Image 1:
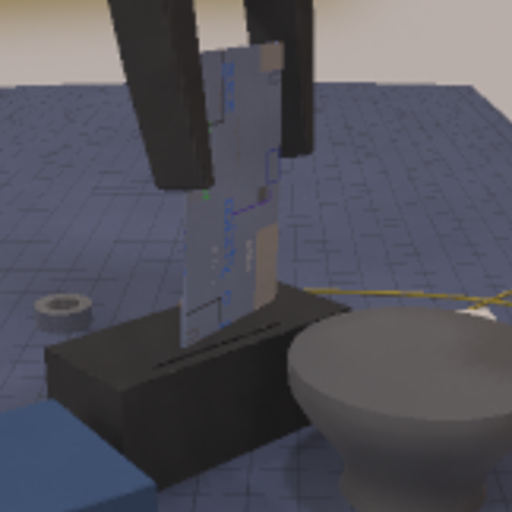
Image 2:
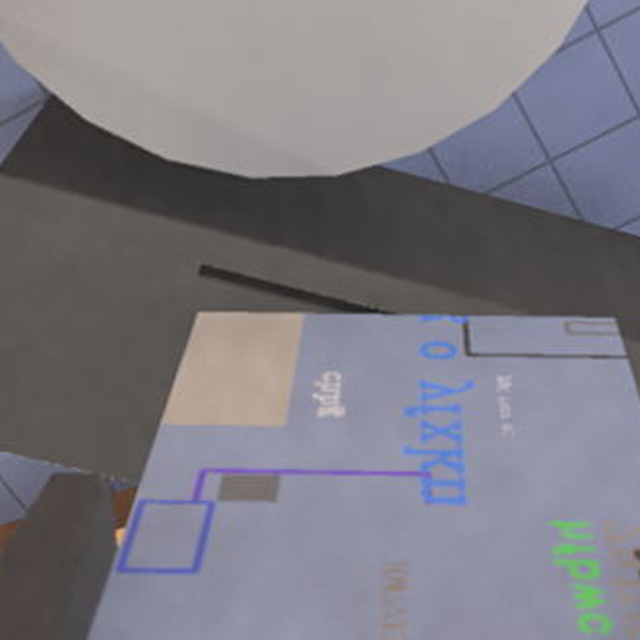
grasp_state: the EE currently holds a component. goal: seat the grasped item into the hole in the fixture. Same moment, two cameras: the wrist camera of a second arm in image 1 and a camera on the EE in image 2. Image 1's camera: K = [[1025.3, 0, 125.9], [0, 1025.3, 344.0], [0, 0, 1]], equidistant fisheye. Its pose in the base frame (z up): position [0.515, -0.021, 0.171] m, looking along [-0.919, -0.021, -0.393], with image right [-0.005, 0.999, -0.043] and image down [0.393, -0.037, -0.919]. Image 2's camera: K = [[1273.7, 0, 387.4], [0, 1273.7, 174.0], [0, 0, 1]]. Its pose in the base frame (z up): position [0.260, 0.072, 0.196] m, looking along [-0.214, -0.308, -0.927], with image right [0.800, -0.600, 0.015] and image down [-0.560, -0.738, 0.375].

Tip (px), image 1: [231, 322]
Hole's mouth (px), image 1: [220, 344]
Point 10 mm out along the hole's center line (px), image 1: [220, 315]
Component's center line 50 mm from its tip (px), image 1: [235, 166]
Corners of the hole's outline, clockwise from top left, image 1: [153, 366], [278, 322], [281, 324], [156, 368]
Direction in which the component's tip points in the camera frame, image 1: [0.01, 0.93, 0.37]
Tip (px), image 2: [406, 317]
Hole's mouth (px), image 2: [392, 319]
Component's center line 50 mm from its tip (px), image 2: [402, 568]
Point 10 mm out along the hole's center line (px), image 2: [393, 355]
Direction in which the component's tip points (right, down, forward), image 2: [0.02, -0.36, 0.93]
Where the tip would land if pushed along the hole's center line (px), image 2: [404, 284]
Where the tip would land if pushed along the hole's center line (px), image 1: [232, 349]
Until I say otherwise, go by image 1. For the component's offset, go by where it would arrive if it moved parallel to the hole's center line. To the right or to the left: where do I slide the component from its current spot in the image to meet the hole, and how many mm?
To the left, 3.7 mm
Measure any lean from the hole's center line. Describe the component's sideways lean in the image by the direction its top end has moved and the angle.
Right, 2°
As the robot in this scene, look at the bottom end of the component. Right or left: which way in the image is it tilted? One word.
left
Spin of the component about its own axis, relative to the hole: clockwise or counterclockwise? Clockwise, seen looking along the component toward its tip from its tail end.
Counterclockwise
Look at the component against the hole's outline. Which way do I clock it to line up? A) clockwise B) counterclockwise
A
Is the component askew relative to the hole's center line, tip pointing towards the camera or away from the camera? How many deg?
Towards, 1°
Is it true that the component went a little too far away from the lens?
No
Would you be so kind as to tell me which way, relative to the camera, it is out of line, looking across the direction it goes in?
Toward the camera
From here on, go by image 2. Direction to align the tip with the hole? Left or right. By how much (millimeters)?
Left, 1.9 mm
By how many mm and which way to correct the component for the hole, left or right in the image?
1.9 mm left
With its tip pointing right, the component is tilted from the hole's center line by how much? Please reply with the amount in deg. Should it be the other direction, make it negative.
2
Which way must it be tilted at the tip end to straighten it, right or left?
left
